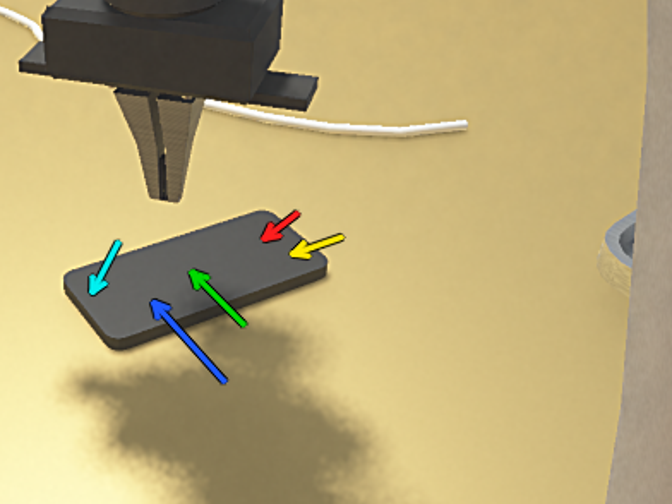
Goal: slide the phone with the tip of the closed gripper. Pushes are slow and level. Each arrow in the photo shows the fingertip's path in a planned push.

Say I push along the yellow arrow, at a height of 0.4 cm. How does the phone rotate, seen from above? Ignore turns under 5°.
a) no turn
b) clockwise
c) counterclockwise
a
